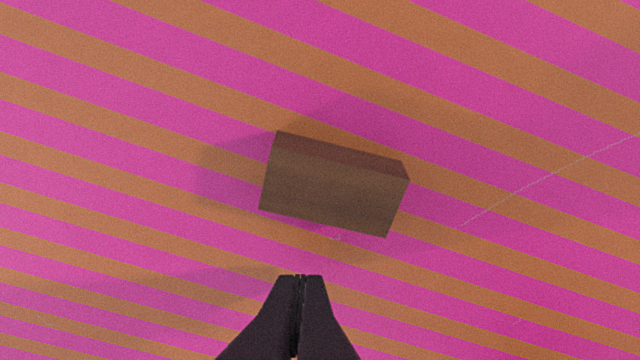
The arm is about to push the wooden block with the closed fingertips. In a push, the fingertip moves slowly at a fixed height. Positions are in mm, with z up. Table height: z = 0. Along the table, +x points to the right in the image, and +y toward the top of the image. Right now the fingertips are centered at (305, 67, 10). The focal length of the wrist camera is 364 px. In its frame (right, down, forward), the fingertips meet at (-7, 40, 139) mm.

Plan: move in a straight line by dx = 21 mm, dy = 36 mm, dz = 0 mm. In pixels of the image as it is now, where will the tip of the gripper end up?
(360, 205)

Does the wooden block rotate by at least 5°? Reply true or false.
true

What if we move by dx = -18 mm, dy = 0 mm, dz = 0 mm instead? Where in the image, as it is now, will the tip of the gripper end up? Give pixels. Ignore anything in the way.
(254, 284)

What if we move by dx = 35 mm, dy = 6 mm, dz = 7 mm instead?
(396, 286)

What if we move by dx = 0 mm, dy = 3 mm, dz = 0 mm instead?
(300, 278)

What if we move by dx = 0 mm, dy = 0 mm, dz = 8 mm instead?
(299, 301)
